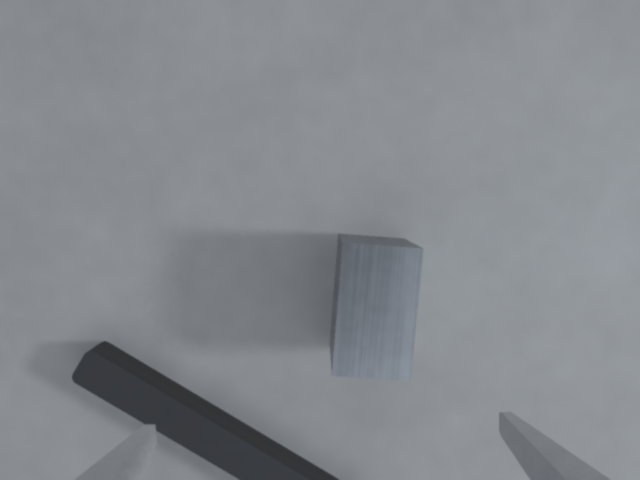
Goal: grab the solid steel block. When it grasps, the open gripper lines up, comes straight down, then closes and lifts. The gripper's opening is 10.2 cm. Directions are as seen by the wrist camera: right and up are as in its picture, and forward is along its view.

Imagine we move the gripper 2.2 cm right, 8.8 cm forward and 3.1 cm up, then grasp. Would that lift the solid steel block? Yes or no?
Yes

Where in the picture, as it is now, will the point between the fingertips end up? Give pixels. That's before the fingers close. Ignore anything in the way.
(370, 291)

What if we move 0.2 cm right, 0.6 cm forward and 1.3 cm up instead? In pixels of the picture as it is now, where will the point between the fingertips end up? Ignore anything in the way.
(334, 378)

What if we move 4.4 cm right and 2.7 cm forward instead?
(449, 397)
